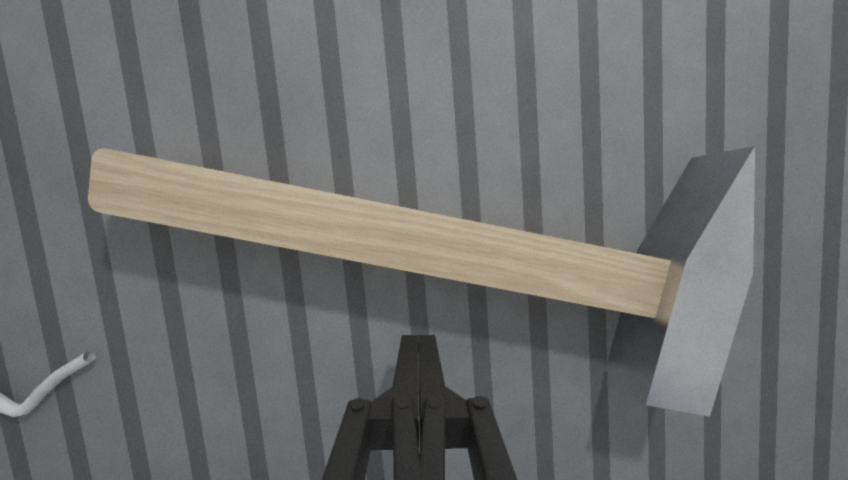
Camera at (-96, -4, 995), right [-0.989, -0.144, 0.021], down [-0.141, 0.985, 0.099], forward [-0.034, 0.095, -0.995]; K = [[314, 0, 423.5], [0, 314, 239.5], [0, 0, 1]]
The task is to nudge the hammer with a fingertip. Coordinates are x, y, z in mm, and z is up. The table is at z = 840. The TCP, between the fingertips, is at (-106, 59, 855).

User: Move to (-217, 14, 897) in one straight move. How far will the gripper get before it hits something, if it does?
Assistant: All the way

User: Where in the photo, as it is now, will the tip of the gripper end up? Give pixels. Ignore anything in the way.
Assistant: (774, 316)

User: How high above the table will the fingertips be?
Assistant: 57 mm

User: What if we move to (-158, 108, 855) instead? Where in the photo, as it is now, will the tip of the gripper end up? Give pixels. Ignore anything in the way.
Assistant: (509, 455)
